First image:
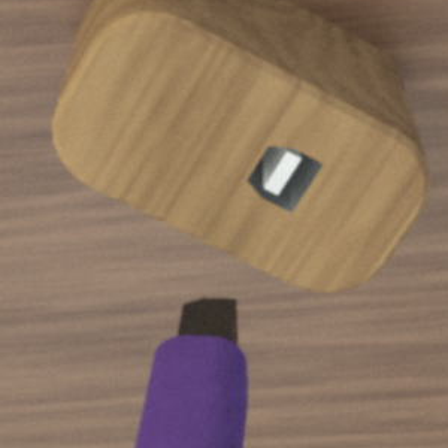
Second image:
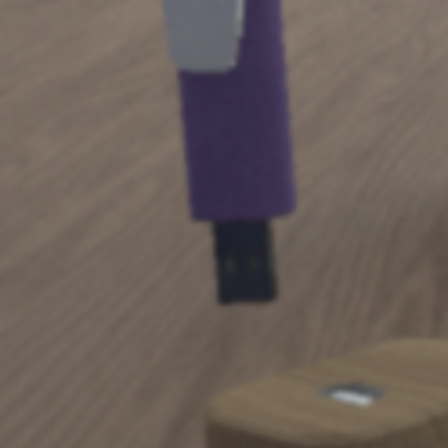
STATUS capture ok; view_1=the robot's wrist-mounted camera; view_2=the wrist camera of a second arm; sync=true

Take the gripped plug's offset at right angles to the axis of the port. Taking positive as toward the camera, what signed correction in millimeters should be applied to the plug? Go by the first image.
+16.8 mm

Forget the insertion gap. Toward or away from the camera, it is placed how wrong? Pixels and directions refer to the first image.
Too far away from the camera

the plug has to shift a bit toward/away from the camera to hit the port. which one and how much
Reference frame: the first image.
toward, 16.8 mm

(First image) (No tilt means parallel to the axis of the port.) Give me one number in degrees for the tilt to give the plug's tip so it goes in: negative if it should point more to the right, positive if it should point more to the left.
+5°

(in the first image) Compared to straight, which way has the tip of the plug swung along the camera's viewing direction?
Toward the camera

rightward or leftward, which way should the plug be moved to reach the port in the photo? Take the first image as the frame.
rightward

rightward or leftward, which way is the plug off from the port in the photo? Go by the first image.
leftward

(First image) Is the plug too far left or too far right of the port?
left

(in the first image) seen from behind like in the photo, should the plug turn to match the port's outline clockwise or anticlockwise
clockwise

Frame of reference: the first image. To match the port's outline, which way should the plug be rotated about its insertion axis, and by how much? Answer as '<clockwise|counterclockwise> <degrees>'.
clockwise 31

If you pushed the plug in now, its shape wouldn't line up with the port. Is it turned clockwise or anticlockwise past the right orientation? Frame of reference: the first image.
It's turned anticlockwise past it.
